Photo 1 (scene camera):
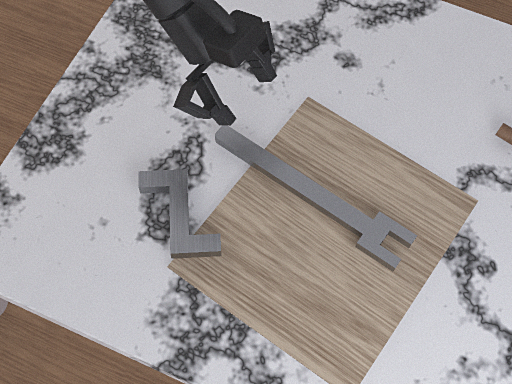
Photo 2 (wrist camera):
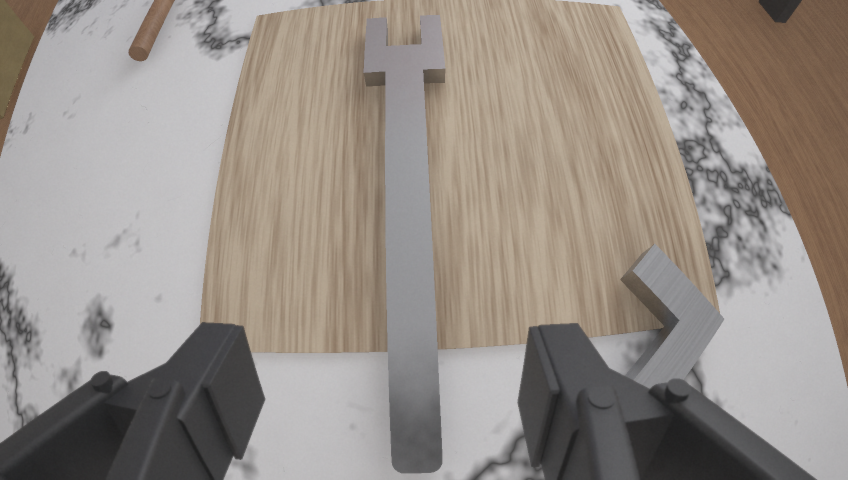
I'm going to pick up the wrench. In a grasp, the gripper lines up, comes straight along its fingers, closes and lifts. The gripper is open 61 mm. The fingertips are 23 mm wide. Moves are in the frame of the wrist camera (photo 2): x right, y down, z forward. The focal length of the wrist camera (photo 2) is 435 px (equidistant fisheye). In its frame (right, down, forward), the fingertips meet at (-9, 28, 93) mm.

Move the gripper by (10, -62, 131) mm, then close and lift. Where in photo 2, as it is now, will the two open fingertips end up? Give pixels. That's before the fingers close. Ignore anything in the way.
(368, 175) and (485, 174)

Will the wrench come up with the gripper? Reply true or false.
true

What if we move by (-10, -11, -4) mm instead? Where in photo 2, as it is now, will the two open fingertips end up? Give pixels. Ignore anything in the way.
(207, 320) and (482, 324)

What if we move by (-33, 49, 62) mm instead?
(246, 432) and (395, 442)

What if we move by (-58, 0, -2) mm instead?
(74, 344) and (263, 365)

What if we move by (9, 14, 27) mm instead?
(322, 387) and (530, 386)

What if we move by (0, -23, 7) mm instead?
(261, 265) and (518, 263)

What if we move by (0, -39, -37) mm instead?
(161, 168) and (586, 156)

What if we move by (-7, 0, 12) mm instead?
(247, 349) and (483, 353)
